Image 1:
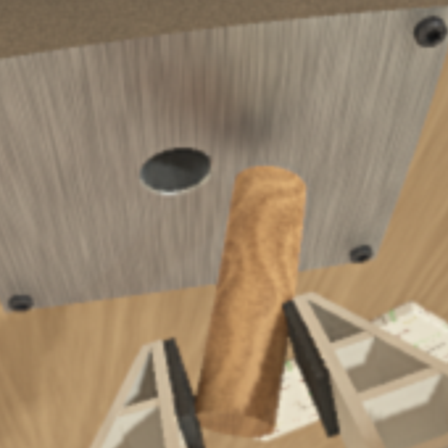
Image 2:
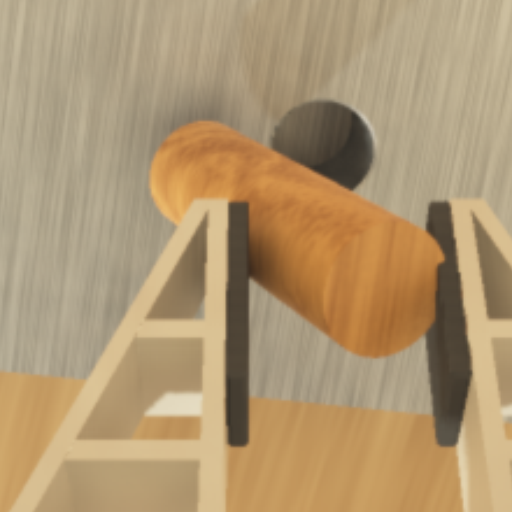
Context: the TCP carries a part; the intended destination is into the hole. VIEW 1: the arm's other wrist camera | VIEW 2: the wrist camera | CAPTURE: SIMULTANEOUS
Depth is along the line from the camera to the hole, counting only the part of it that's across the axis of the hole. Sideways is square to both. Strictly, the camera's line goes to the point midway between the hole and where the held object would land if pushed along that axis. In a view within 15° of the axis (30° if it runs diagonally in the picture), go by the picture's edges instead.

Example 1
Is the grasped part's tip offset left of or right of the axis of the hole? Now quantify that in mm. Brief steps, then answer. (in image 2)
Tip at (201, 174), hole at (322, 152)
Gap along the axis ≈ 9.2 mm
Pushed straight in, it lands at (196, 156)
Its miss has a component of 118.2 px left
Scale that way ≈ 7.02 px/mm
Offset = 118.2 / 7.02 = 16.8 mm
=> left, 16.8 mm
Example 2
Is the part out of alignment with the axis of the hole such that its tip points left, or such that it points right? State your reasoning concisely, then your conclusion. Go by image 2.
Tip at (201, 174)
30 mm back along its center line: (301, 237)
If it were straight, that would be at (217, 246)
The difference has a component of 81.3 px right
At about 8.7 px/mm, that's 81.3 / 8.7 = 9.3 mm
Its rear end leans asin(9.3 / 30) = 18° that way, so its tip points left
=> left
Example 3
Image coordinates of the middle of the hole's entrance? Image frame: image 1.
(176, 172)
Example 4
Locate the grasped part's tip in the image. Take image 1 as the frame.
(270, 187)
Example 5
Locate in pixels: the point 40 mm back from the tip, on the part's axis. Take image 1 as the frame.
(241, 375)
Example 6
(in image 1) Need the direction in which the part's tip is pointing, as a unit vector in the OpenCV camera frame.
[0.24, -0.85, 0.46]
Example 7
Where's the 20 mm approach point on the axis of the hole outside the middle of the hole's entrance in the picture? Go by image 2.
(345, 192)
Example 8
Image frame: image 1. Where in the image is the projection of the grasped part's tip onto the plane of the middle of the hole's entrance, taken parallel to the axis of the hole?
(260, 152)
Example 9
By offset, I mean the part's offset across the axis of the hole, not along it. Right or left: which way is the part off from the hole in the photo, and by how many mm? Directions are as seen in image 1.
Right, 18.0 mm
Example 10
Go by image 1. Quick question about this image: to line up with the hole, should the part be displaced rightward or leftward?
It should be displaced leftward.
